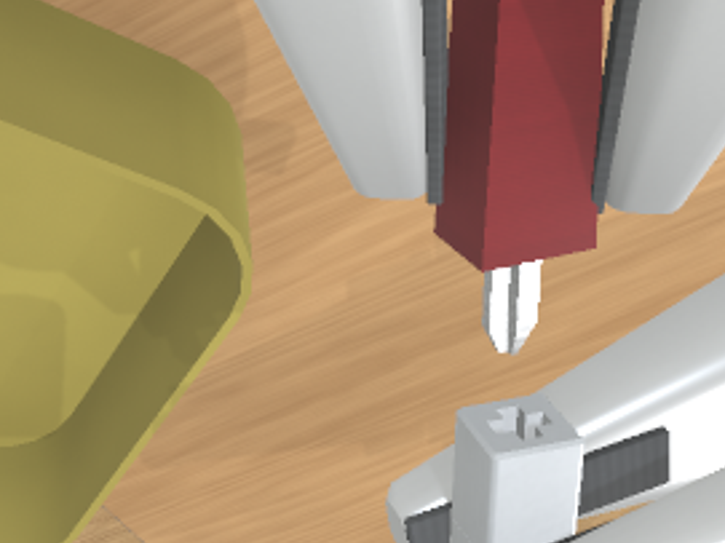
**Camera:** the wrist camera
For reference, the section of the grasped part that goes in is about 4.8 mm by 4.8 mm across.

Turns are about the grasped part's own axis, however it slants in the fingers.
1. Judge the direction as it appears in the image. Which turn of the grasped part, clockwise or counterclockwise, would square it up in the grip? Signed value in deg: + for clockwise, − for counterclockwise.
+31.4
